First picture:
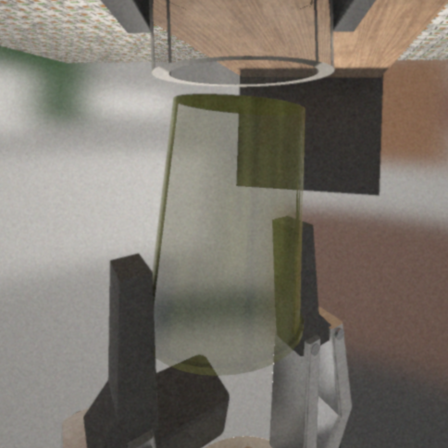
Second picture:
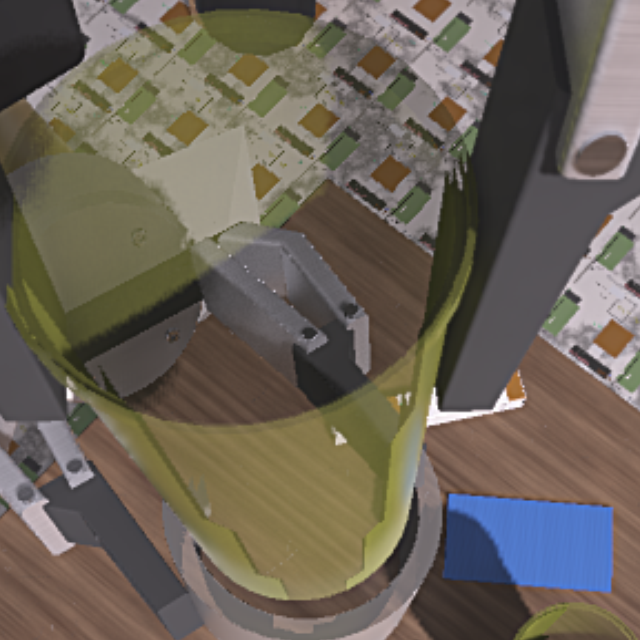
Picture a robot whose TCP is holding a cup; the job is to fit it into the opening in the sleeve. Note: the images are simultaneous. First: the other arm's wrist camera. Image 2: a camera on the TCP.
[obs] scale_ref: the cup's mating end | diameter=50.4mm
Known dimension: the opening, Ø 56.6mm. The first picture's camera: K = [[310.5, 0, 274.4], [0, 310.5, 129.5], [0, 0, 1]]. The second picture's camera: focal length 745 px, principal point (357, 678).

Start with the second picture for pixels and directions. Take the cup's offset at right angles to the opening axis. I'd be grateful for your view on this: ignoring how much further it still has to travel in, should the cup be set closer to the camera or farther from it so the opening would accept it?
farther
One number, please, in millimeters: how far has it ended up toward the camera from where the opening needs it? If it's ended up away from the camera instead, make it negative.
+2 mm
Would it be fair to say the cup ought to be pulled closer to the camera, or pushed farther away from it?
pushed
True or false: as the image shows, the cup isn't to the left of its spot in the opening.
False
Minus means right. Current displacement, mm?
1 mm
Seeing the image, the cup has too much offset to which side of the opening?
The left
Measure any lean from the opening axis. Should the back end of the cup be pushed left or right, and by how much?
Right, 7°
